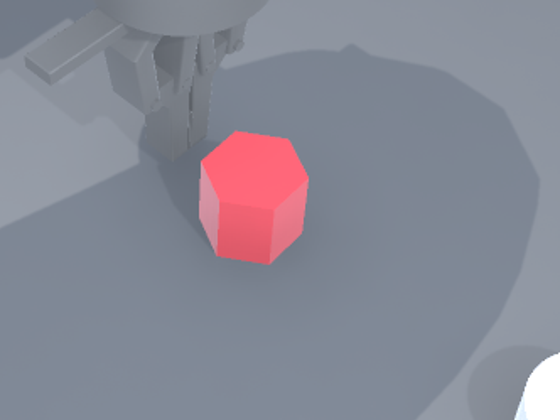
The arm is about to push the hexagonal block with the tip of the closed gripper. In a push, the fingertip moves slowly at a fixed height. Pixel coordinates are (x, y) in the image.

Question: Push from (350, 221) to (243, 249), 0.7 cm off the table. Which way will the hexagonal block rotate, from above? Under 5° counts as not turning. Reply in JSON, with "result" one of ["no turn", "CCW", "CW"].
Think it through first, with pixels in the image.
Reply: In the image, it goes mostly left.
The center of mass is at (252, 197). Projected to the push's height, it's at (251, 212).
The push's line passes below the center of mass.
Pushing left, below the center of mass, turns it clockwise.
Answer: {"result": "CW"}
